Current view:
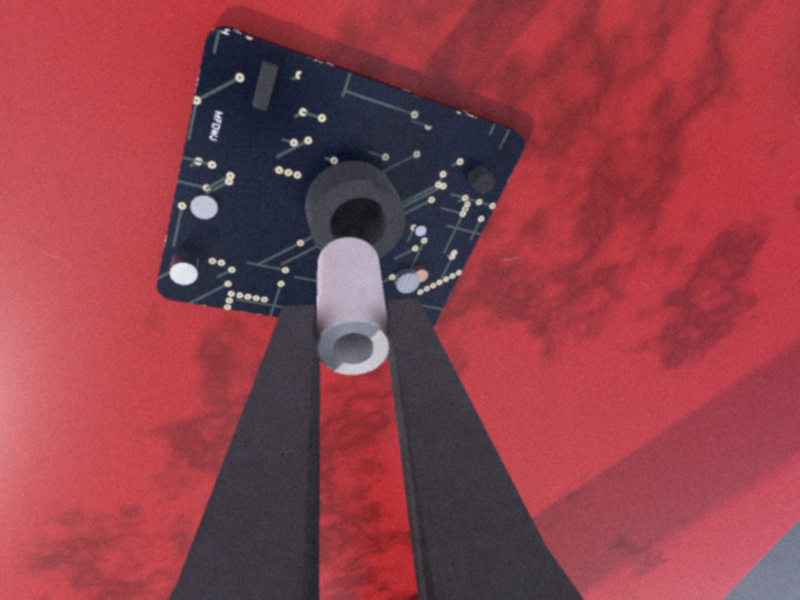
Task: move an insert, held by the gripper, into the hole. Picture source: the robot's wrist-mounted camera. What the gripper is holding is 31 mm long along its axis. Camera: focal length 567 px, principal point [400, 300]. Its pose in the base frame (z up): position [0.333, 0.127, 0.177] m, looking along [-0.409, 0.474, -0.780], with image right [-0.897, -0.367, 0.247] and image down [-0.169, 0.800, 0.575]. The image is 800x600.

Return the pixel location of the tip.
[348, 263]
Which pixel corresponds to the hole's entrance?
[358, 224]
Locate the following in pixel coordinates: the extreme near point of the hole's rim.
[350, 199]
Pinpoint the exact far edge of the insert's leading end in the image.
[357, 287]
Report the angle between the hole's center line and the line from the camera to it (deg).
30 degrees
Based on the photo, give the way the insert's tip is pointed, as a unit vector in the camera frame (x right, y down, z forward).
[-0.10, -0.59, 0.80]
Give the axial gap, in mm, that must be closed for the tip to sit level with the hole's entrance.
15.3 mm
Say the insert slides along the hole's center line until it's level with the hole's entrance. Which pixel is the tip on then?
[338, 232]
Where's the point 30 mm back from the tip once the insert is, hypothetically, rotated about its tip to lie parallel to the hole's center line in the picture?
[375, 344]
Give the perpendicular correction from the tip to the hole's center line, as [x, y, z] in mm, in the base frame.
[-4.5, -3.7, 0.0]
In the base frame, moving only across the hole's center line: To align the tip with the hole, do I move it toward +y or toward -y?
-y
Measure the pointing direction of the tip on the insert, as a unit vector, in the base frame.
[-0.13, -0.05, -0.99]
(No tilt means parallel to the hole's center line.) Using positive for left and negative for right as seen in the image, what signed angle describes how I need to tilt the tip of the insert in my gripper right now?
8°
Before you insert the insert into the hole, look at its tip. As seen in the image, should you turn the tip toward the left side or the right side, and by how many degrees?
The left side, 8 degrees
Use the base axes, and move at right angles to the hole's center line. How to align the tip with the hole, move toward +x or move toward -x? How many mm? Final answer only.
-x, 4.5 mm
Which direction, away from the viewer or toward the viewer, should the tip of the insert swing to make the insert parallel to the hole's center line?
Toward
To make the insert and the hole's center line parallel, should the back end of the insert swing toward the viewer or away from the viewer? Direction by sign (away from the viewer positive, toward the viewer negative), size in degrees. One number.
2
